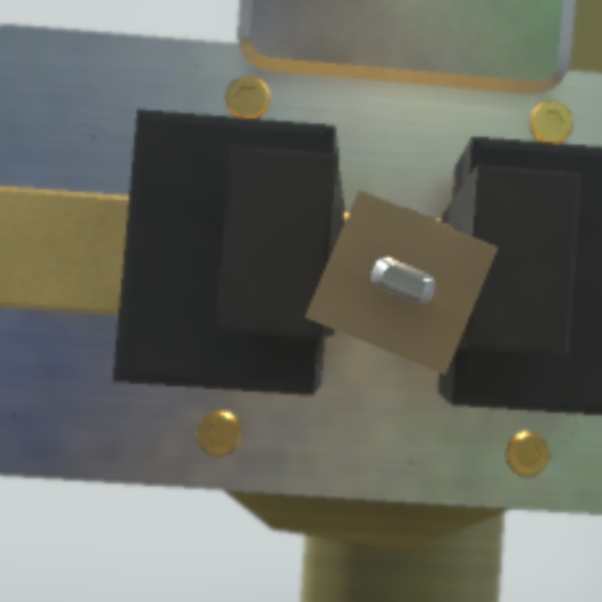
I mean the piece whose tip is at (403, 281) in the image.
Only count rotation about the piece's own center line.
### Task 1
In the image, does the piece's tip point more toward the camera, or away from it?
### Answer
toward

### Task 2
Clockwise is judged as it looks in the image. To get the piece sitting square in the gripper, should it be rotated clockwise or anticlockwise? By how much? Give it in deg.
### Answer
18 degrees anticlockwise
